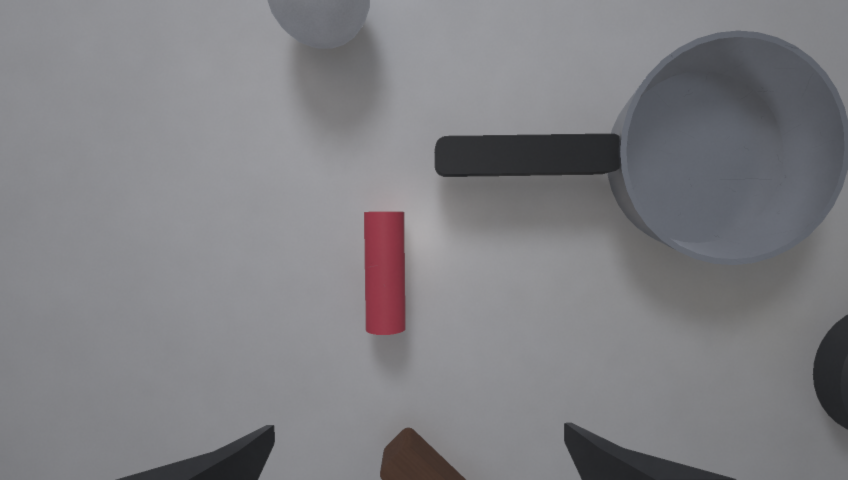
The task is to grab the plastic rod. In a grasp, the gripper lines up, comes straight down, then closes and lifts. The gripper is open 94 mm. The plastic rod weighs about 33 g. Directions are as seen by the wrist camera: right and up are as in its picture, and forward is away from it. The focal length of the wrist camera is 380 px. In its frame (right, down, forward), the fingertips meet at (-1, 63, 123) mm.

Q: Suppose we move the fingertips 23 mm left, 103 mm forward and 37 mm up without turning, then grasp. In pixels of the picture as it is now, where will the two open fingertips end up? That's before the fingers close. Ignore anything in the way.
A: (304, 283) and (462, 282)

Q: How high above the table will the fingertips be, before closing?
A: 25 mm

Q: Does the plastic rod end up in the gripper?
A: No

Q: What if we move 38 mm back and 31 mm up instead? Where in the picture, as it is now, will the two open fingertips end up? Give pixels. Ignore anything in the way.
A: (208, 383) and (625, 381)

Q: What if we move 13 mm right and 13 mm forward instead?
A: (325, 415) and (587, 413)

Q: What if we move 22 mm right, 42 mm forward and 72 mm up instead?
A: (363, 218) and (578, 218)

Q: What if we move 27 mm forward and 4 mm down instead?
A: (301, 410) and (538, 408)

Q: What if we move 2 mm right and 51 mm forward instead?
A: (323, 376) and (528, 375)

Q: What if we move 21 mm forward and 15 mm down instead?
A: (297, 445) and (544, 443)

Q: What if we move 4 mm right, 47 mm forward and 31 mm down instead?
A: (325, 450) and (534, 448)

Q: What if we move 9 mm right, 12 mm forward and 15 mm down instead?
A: (314, 459) and (577, 457)
